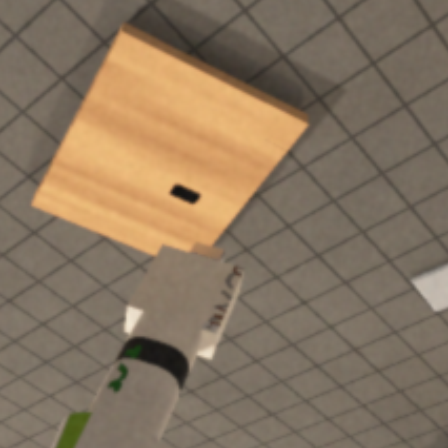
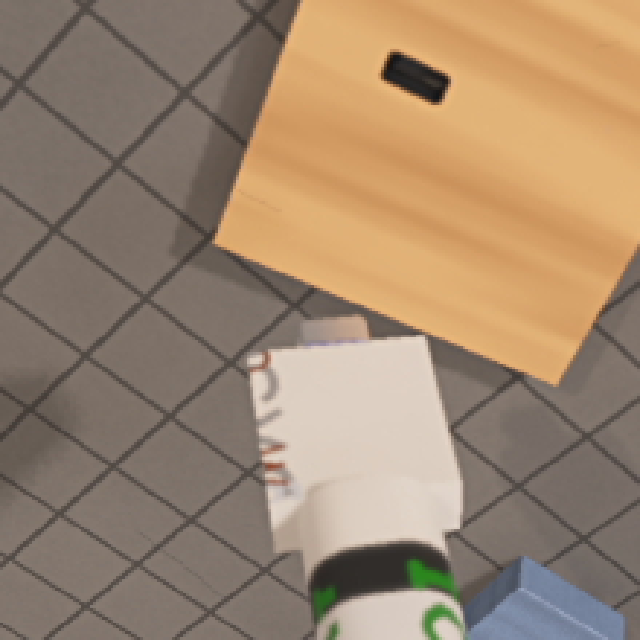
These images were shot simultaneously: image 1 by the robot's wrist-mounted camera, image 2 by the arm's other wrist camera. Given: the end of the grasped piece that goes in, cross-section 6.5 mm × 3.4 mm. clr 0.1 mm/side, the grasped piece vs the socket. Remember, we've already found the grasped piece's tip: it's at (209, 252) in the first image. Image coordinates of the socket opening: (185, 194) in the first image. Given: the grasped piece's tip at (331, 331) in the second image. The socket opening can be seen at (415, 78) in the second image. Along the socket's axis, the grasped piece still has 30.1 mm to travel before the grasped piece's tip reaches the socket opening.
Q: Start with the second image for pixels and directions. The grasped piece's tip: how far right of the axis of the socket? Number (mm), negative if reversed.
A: -1.5
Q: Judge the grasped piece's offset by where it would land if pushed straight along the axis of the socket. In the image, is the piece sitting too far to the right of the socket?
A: No
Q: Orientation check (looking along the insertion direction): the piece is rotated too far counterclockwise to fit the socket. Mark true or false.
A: True
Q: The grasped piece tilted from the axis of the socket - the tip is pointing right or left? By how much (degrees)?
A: left, 17°
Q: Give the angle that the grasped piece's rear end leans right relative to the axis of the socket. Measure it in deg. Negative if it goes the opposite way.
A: 17
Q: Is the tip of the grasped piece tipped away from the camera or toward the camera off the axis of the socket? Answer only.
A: toward
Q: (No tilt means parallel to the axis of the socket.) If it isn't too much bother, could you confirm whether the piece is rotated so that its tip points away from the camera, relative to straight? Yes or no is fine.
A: No
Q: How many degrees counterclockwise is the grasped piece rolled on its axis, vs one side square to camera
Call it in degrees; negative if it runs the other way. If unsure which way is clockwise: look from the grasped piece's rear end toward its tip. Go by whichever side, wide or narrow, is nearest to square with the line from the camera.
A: -5
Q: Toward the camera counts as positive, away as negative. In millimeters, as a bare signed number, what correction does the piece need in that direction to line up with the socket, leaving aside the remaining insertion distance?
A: 12.4
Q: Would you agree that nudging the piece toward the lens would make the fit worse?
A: No
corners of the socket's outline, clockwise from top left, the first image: (176, 183), (201, 194), (194, 205), (168, 193)
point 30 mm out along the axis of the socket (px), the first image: (179, 289)
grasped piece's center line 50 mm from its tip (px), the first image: (116, 441)
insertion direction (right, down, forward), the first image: [0.07, -0.76, 0.64]
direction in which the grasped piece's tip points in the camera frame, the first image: [0.33, -0.64, 0.69]
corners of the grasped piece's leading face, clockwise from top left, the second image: (295, 321), (364, 314), (366, 341), (298, 348)
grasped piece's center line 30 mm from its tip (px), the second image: (377, 565)
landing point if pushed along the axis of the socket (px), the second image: (375, 173)
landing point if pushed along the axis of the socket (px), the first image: (212, 155)
